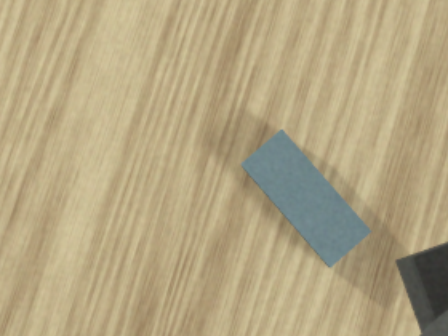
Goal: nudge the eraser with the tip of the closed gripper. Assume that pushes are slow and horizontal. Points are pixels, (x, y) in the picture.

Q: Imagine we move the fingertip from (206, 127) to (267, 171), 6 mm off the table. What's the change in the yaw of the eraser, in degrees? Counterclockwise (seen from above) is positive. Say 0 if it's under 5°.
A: 0
